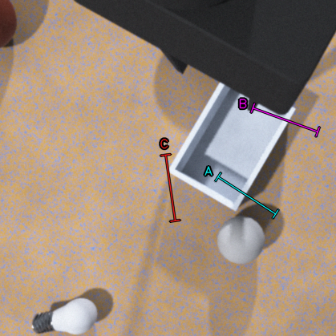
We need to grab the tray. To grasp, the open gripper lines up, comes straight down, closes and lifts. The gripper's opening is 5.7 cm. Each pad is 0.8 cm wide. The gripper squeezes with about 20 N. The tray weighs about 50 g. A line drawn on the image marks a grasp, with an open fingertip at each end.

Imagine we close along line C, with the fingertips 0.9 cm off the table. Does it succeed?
No
